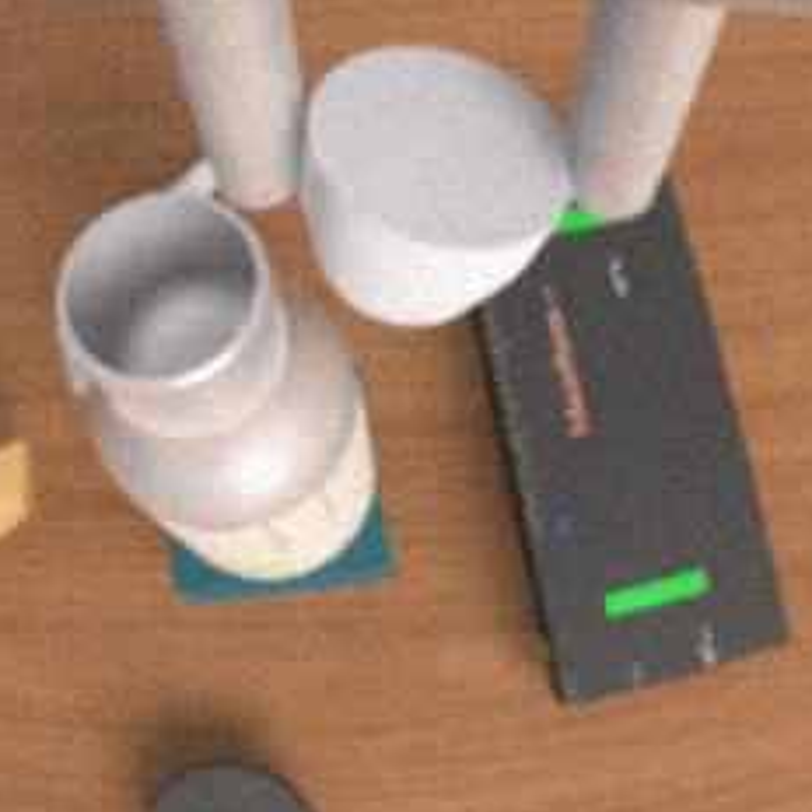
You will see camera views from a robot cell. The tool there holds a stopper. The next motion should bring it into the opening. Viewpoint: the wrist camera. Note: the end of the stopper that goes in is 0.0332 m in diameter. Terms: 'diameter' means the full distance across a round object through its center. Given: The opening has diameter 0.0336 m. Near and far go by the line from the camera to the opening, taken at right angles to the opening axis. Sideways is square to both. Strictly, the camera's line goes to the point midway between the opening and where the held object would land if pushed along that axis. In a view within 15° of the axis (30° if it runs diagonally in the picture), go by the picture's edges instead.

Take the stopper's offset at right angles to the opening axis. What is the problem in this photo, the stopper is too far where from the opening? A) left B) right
B

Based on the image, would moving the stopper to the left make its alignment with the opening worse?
No

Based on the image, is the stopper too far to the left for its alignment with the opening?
No

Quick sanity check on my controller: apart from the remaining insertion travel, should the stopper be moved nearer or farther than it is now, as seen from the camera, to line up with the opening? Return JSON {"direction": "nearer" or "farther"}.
{"direction": "farther"}

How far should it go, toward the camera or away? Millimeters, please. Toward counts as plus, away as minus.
-15.7 mm

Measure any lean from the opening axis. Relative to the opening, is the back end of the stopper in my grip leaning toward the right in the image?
Yes

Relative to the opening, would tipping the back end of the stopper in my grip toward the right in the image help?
No

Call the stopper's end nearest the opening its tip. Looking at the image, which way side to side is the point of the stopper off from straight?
Left

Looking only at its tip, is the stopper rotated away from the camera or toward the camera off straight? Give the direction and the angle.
Toward the camera, 3°

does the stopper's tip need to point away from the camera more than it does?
yes
